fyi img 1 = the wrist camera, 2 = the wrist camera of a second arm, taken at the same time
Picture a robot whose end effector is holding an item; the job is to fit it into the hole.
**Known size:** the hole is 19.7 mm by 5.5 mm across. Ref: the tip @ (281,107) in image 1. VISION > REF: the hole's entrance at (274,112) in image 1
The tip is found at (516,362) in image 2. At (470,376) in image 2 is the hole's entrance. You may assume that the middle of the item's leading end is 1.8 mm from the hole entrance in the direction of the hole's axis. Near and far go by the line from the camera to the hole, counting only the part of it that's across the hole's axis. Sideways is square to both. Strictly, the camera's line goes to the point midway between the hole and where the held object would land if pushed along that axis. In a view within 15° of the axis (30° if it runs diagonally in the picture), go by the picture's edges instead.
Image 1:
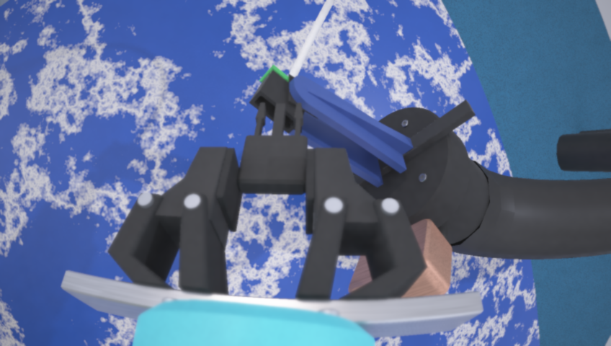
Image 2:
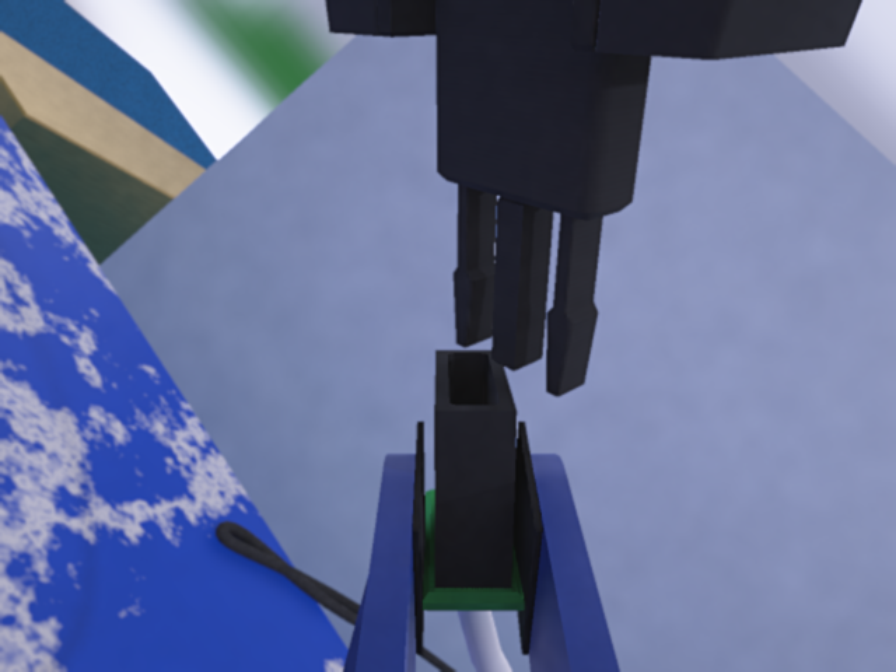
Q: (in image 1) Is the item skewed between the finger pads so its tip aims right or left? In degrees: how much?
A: 0°
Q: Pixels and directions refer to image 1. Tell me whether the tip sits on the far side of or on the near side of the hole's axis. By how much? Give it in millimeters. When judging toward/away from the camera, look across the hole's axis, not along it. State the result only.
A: 5 mm to the near side
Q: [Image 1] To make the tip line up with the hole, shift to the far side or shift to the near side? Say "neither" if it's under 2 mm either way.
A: Far side
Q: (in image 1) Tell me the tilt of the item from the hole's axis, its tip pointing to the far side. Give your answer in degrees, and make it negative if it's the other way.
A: -3
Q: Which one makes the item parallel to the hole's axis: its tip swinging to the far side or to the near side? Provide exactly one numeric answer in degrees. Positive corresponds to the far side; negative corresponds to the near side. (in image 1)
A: 3
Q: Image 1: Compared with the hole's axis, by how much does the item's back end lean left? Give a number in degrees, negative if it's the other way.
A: -11
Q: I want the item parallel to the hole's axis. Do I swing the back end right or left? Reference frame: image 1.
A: Left
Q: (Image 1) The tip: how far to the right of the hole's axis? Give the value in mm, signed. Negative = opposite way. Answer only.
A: 1
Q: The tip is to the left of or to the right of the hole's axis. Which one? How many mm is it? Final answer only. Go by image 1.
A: 1 mm right
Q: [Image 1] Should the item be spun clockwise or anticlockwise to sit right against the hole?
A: clockwise
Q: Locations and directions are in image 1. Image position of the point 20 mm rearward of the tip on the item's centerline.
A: (277,140)
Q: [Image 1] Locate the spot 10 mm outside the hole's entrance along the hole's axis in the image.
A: (268,125)
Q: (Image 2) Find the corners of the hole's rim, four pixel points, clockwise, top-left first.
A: (447,353), (488,353), (500,405), (449,405)
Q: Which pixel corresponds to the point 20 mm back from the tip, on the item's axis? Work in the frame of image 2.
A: (526,198)
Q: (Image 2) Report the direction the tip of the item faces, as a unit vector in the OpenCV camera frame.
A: [0.00, 0.89, 0.46]
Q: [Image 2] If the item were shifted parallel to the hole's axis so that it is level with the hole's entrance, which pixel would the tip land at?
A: (516,375)
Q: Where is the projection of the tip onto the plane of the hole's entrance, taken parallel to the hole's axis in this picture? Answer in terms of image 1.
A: (282,105)
